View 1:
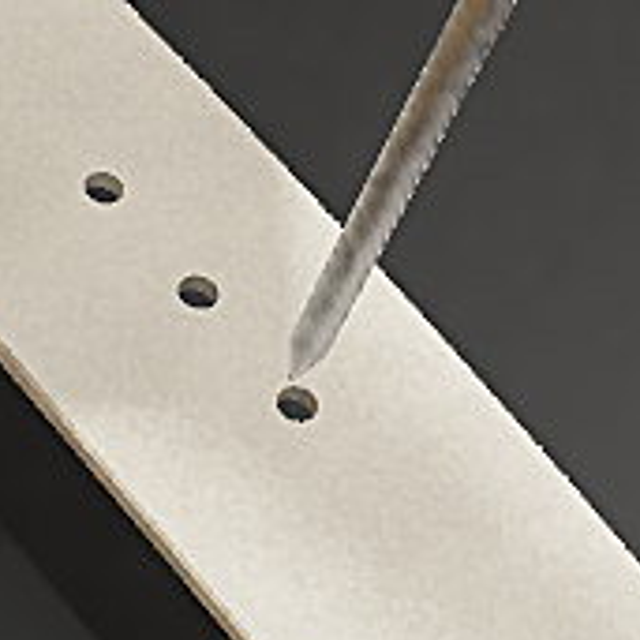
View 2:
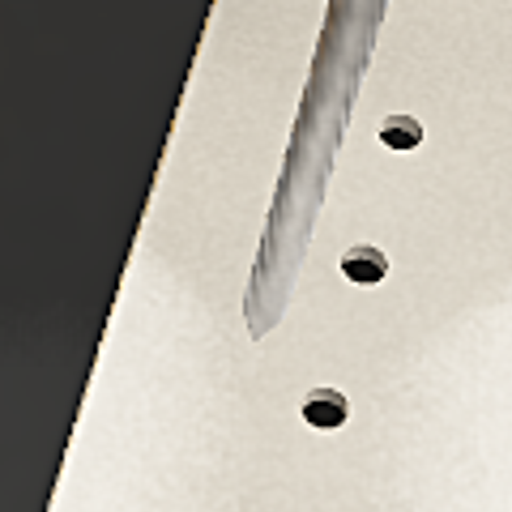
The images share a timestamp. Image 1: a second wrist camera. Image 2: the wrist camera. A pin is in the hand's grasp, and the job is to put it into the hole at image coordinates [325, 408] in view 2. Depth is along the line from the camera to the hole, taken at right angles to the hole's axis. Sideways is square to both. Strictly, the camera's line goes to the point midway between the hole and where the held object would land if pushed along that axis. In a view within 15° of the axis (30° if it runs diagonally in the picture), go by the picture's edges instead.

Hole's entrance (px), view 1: [297, 404]
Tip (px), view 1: [291, 379]
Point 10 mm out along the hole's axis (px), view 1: [327, 340]
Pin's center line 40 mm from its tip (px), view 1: [472, 29]
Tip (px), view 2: [255, 339]
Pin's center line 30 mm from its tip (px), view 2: [325, 109]
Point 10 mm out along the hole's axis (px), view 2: [338, 346]
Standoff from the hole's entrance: 11.3 mm
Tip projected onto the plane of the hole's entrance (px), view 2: [244, 409]
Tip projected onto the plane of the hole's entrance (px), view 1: [259, 451]
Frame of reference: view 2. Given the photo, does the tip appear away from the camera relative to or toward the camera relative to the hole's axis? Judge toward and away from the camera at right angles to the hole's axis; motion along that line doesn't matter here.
Toward
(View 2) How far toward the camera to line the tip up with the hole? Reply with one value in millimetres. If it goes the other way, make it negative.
-1.5
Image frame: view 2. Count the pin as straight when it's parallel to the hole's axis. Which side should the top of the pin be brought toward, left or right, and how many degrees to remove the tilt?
Left, 4°
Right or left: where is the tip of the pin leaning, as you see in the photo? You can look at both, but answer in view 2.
left
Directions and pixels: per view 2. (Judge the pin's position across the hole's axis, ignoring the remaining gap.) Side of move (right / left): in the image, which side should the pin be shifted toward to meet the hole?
Right
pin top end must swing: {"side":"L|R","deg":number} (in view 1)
{"side":"L","deg":2}
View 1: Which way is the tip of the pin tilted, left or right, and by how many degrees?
Left, 2 degrees
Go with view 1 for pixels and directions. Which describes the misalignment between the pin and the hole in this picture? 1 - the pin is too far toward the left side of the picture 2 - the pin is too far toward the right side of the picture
1
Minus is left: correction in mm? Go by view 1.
1.3 mm
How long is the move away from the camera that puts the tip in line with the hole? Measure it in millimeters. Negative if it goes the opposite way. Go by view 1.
+6.1
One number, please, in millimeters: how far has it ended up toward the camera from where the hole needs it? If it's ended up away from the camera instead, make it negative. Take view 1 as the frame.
+6.1 mm
